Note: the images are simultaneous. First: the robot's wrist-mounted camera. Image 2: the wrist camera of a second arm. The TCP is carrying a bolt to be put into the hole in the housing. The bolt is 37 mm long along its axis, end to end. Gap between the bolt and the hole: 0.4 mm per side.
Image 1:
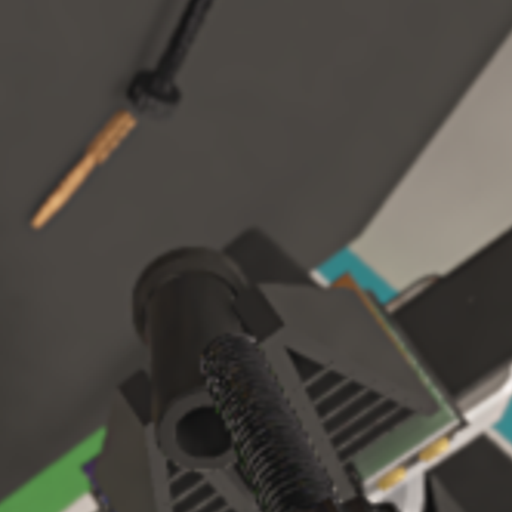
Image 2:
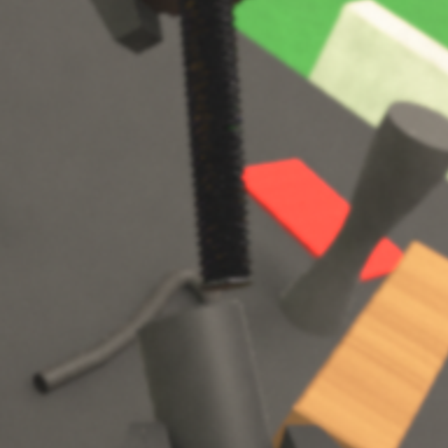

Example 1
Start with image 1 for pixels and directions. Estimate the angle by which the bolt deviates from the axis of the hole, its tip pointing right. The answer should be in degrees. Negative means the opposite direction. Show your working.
Tip at (229, 359)
20 mm back along its center line: (288, 483)
If it were straight, that would be at (253, 493)
The difference has a component of 36.0 px right
At about 12.52 px/mm, that's 36.0 / 12.52 = 2.9 mm
Its back end leans asin(2.9 / 20) = 8° that way, so its tip points left
So: -8
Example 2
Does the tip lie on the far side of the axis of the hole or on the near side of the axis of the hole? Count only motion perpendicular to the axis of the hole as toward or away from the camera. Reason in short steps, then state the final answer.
Image 1: tip at (229, 359), hole at (207, 432)
Image 2: tip at (226, 287), hole at (186, 314)
Let g be the gap along the axis, d the offset away from image 1's camera, and s the offset to the right in image 1
s ≈ 3.2 mm
In image 1 it looks -6.4 mm out along the axis: 0.59 g + 0.81 d - 0.02 s = -6.4
In image 2 it looks 1.8 mm out along the axis: 0.99 g + 0.12 d + 0.02 s = 1.8
Solving: g = 3.0 mm, d = -10.0 mm
So: near side
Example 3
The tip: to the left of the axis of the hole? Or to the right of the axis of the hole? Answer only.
right
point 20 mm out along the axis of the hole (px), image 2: (141, 114)
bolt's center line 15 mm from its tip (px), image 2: (216, 144)
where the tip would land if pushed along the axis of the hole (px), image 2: (232, 313)
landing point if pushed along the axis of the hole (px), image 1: (226, 342)
